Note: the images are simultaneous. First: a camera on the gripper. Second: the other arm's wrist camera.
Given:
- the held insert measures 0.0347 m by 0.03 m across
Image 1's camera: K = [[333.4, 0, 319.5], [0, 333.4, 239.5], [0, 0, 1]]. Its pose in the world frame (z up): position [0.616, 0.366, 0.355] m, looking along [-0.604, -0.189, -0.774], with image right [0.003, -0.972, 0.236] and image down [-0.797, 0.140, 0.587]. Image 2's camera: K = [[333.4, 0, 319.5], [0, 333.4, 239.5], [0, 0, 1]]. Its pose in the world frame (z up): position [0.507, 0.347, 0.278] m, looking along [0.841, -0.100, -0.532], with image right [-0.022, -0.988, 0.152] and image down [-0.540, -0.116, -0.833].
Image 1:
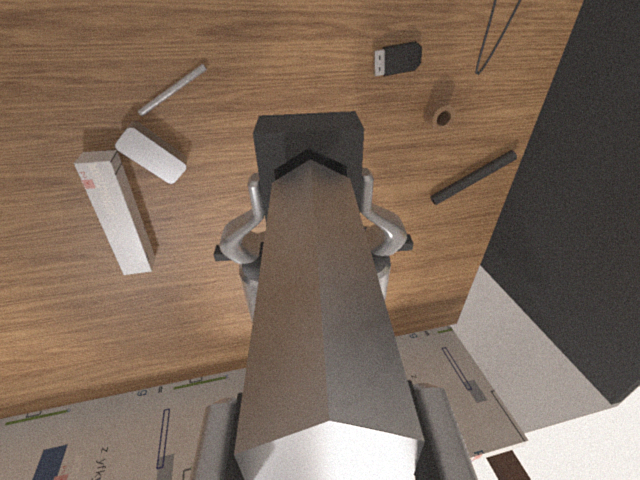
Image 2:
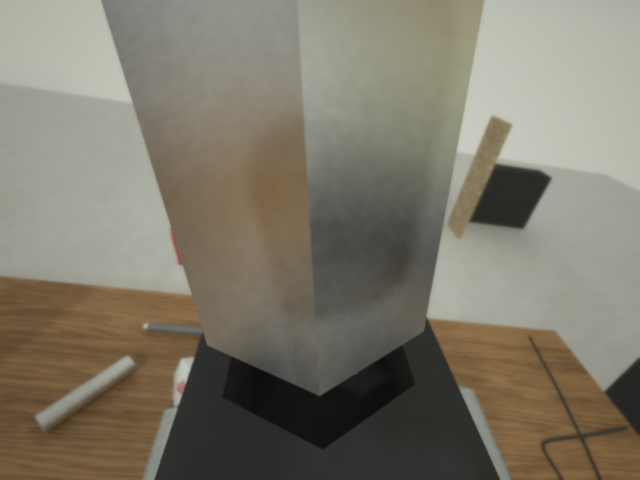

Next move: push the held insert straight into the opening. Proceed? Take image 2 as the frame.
Yes. It's lined up and straight, so slide it straight in.
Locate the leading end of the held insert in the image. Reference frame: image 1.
(312, 200)
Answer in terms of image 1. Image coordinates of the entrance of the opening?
(311, 187)
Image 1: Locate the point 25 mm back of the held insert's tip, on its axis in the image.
(314, 236)
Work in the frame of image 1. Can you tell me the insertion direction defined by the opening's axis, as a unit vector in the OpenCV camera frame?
[-0.05, -0.59, 0.81]
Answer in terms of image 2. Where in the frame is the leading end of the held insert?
(314, 296)
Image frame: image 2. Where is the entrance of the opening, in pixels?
(317, 346)
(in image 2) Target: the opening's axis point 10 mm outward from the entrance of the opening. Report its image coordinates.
(314, 304)
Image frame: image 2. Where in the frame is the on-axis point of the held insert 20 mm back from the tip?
(307, 178)
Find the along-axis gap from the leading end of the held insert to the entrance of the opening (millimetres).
11.7
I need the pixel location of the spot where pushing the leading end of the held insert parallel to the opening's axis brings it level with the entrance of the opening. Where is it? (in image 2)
(316, 346)
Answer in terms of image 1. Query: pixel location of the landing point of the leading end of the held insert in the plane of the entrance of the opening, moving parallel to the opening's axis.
(311, 187)
